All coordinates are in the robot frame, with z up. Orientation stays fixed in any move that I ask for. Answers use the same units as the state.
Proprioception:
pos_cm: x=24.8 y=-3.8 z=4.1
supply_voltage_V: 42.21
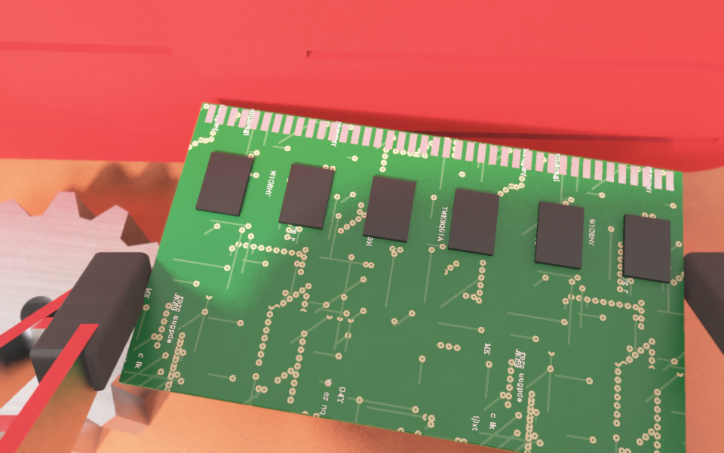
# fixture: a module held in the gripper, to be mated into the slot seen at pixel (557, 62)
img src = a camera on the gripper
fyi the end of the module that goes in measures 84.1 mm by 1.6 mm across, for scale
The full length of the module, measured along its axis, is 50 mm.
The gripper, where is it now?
x=24.8 y=-3.8 z=4.1
